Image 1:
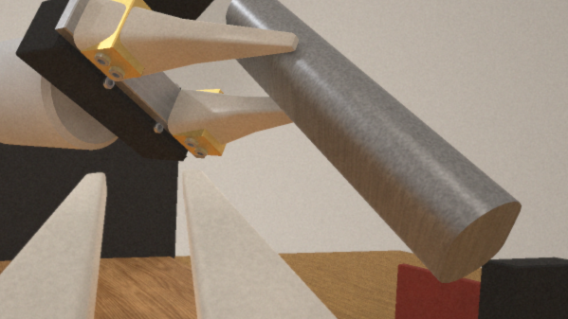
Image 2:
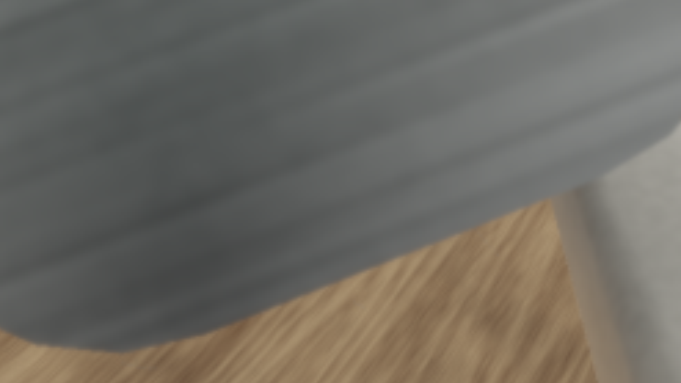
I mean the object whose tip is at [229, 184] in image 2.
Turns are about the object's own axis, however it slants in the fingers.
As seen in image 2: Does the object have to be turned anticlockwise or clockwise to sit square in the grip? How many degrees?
20° clockwise

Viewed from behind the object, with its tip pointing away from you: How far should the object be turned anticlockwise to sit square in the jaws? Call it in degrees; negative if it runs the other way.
-20
